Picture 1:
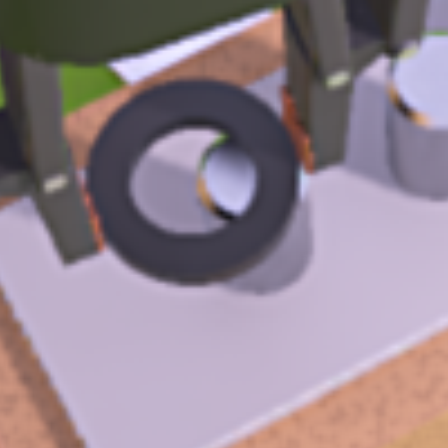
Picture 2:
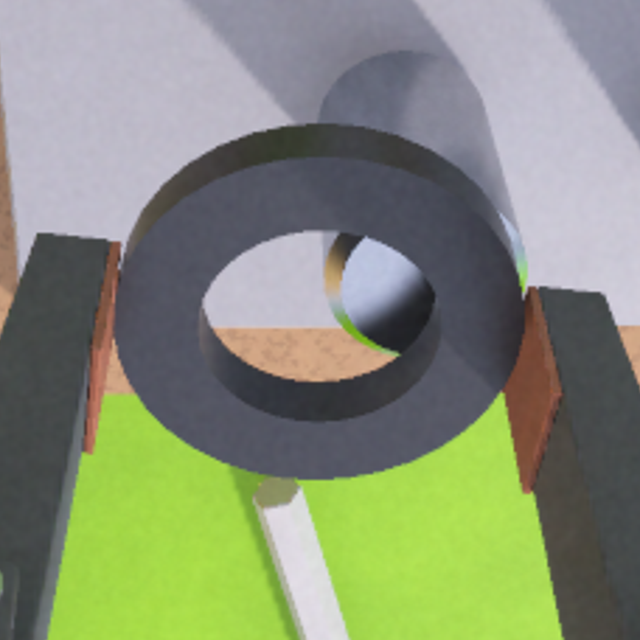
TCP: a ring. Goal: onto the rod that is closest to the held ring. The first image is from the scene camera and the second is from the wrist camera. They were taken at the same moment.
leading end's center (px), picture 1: [194, 187]
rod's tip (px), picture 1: [251, 172]
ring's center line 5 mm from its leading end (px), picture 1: [193, 178]
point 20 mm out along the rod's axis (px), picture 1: [246, 130]
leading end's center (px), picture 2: [319, 291]
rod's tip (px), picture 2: [427, 286]
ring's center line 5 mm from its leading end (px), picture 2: [320, 319]
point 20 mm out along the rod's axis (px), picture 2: [444, 394]
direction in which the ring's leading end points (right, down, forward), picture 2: [-0.04, -0.52, 0.86]
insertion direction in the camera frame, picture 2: [-0.05, -0.47, 0.88]
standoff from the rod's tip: 3.2 mm
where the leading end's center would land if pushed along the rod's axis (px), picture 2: [318, 276]
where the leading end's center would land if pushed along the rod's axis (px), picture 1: [196, 193]

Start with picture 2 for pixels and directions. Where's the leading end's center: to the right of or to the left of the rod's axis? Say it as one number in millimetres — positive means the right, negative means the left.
-12.6

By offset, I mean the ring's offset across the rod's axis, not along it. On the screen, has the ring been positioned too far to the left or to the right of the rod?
It has been positioned too far to the left.

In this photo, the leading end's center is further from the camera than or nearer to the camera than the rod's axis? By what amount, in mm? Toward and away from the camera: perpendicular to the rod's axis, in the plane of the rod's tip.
nearer, 3.0 mm

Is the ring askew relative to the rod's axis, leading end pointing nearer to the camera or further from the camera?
nearer

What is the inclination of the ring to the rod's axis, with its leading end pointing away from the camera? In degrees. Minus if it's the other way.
-2.9

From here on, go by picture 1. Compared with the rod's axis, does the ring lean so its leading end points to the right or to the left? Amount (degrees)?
left, 0.6 deg

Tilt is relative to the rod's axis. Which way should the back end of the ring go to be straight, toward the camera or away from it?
Away from the camera, by 2.9°.

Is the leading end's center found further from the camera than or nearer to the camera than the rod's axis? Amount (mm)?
nearer, 2.9 mm

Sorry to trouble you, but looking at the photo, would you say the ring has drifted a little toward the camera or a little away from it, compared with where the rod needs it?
toward
